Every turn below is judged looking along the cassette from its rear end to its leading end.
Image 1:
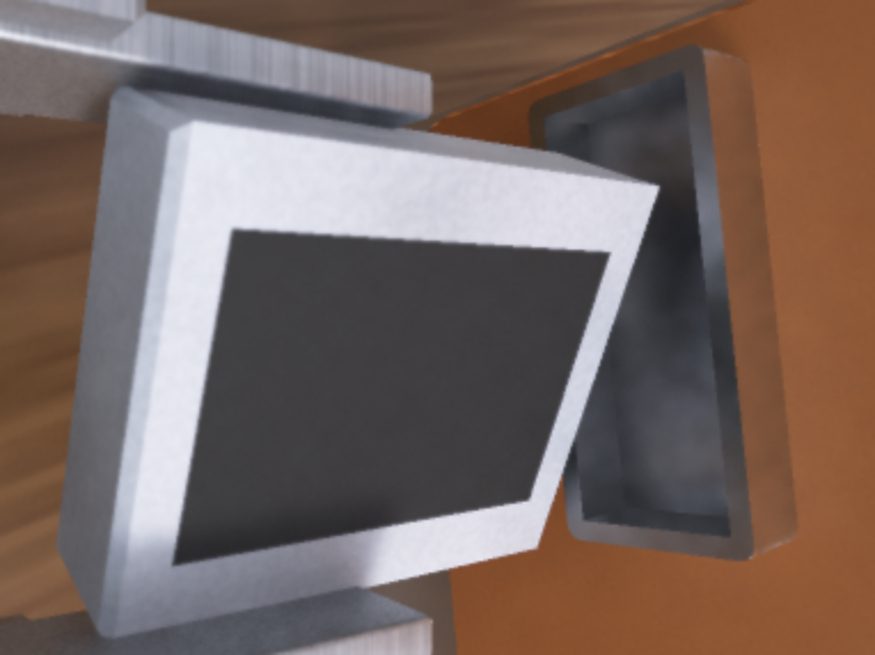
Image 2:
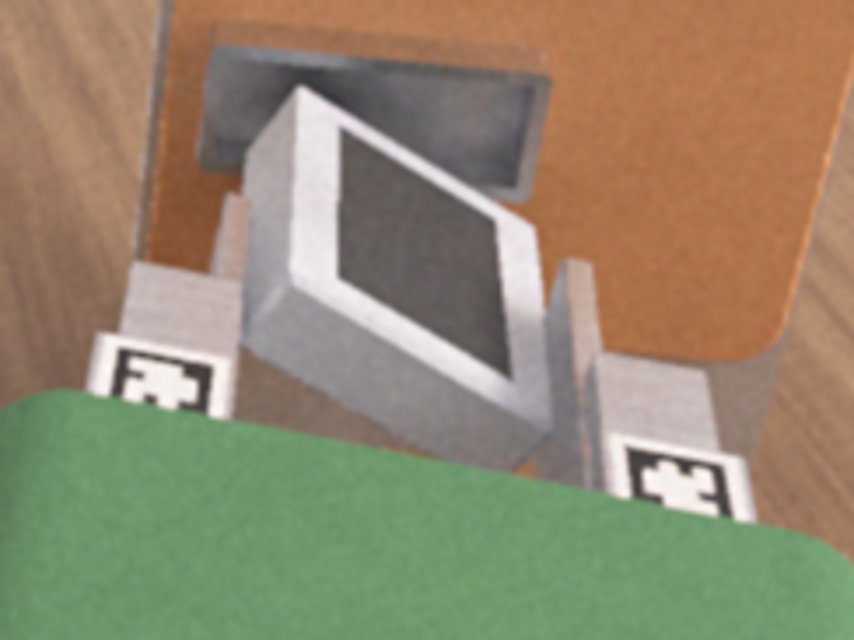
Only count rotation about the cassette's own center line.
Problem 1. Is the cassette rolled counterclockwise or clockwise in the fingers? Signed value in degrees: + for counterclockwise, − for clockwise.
-23

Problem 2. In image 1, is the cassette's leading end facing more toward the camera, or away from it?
Away

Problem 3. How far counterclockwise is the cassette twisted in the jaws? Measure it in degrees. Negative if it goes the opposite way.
-23
